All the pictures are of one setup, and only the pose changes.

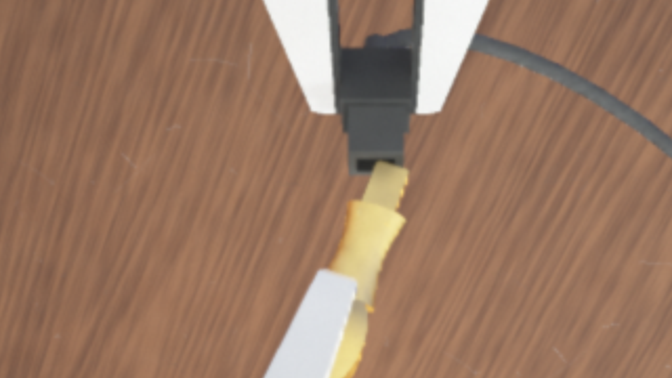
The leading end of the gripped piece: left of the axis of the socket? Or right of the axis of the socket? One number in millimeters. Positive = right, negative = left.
+3

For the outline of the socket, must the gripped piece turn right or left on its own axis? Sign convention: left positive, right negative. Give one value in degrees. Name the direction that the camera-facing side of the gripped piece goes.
+5

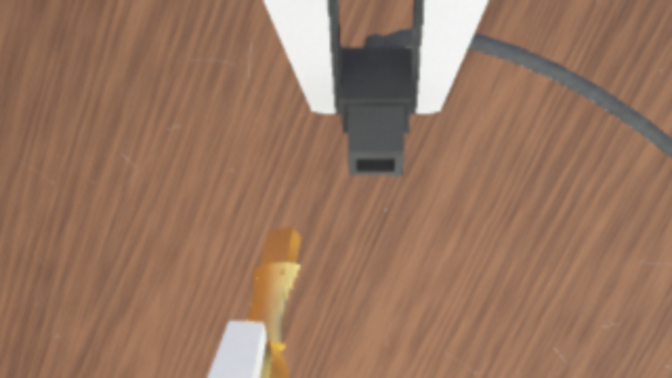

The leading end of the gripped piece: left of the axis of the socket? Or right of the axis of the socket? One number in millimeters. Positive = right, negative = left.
-18

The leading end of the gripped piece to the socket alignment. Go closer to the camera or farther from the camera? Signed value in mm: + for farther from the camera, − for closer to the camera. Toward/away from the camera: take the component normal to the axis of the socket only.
-28

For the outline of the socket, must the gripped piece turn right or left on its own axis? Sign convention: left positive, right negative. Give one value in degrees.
-23

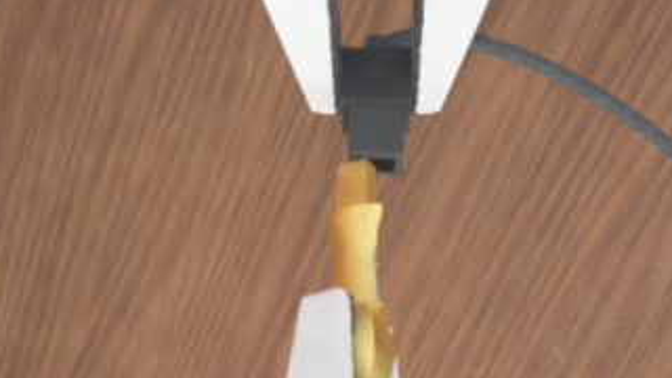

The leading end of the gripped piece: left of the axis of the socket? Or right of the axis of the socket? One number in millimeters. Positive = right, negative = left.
-4

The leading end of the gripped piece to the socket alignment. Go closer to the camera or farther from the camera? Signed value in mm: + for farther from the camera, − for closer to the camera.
+1

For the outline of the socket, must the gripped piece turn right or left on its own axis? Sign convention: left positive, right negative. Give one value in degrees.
-28

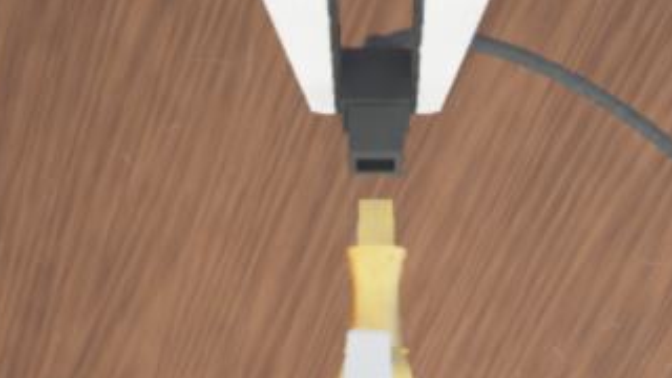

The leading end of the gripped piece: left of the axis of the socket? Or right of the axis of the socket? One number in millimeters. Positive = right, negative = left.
0

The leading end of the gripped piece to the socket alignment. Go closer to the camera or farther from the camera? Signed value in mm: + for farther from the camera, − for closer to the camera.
0

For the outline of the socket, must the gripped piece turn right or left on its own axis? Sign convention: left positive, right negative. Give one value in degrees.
0

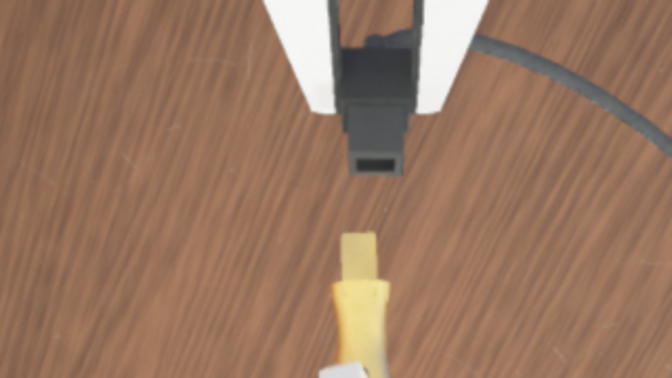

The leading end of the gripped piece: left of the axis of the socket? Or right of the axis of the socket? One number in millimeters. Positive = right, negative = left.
-3

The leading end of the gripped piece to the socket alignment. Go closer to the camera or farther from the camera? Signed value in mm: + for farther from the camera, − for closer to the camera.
-3

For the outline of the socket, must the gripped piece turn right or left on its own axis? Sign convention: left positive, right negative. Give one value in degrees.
-1

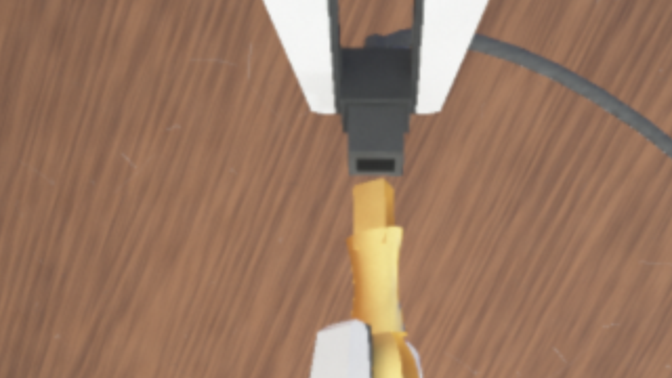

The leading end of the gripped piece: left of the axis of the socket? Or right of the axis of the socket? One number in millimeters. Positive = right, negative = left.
0

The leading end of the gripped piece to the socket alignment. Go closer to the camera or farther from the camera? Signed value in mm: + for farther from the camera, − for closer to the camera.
+4

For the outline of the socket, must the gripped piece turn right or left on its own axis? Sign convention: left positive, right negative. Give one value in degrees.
-27

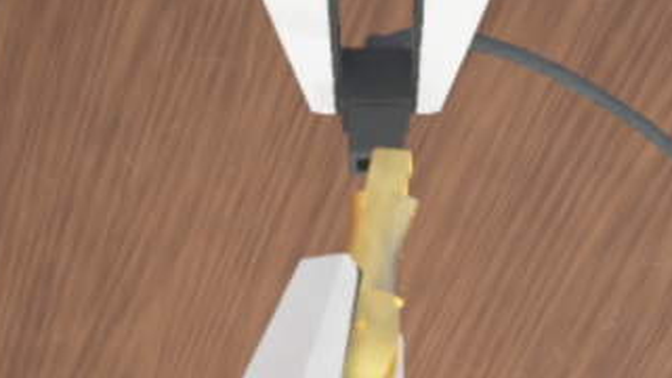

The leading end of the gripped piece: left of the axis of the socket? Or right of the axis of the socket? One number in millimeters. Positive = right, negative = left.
+3

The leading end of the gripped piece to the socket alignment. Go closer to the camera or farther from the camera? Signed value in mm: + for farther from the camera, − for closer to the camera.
+18

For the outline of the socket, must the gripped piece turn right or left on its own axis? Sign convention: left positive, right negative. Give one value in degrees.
-2

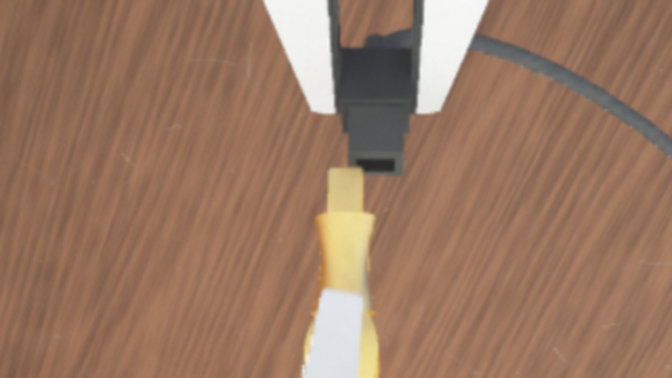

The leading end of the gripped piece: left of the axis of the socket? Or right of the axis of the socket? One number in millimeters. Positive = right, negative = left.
-6

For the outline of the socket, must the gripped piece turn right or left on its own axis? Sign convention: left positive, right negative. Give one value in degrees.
-2
